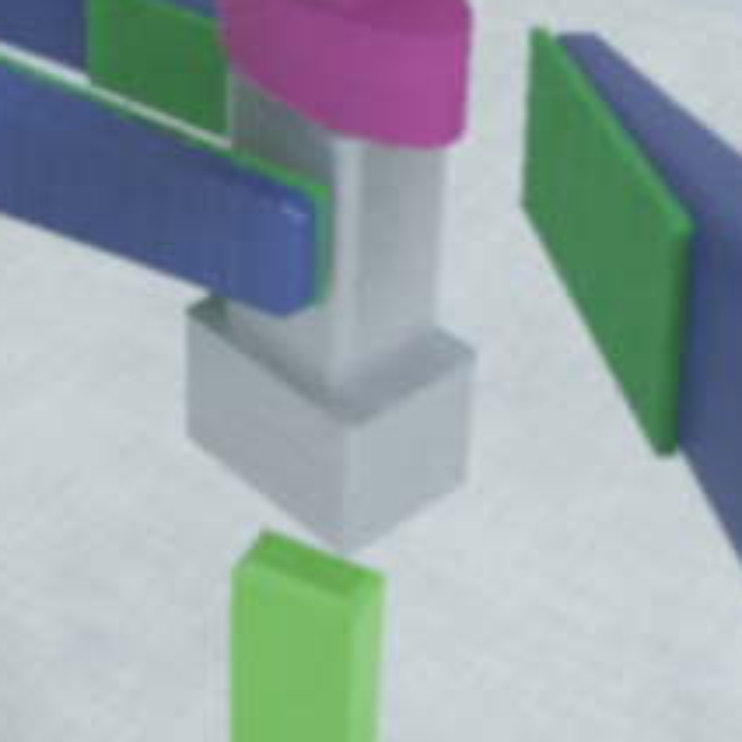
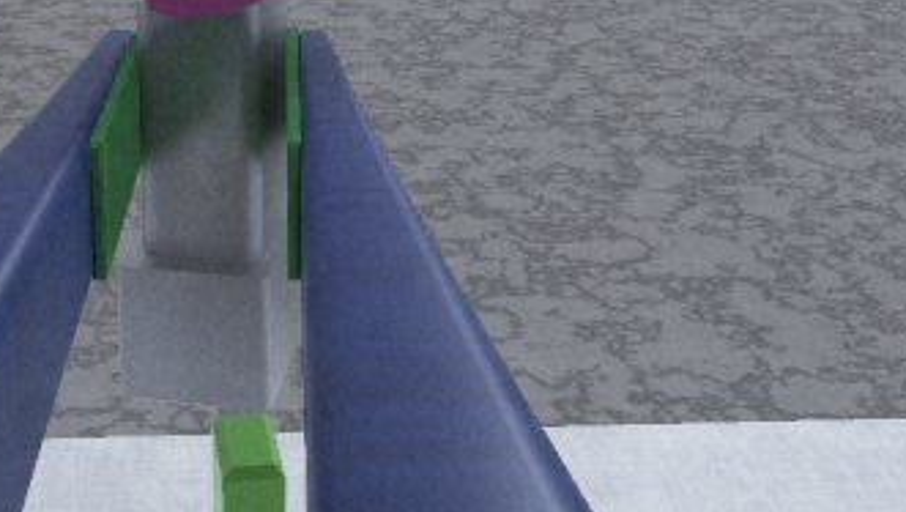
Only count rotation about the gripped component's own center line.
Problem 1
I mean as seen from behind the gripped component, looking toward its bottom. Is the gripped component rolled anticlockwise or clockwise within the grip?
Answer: clockwise
